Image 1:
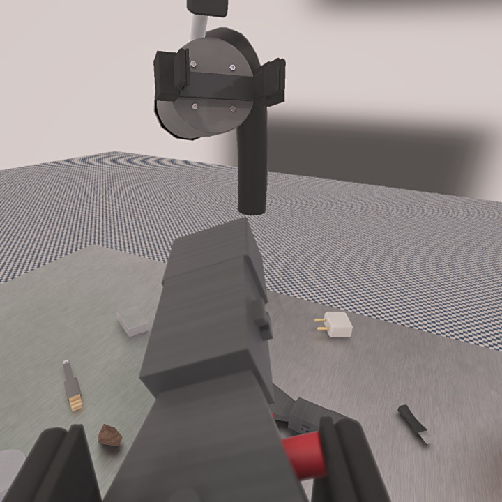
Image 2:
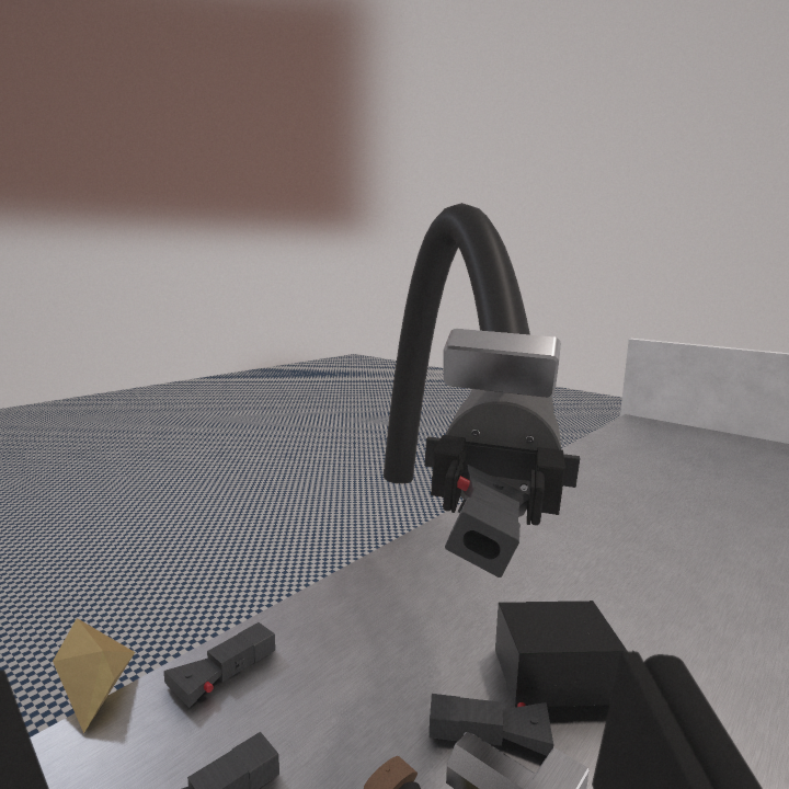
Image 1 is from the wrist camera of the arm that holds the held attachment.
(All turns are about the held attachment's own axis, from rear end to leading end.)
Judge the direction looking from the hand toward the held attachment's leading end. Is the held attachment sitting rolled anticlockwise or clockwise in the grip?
anticlockwise
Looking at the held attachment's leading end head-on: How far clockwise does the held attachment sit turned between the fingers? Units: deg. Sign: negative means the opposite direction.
19
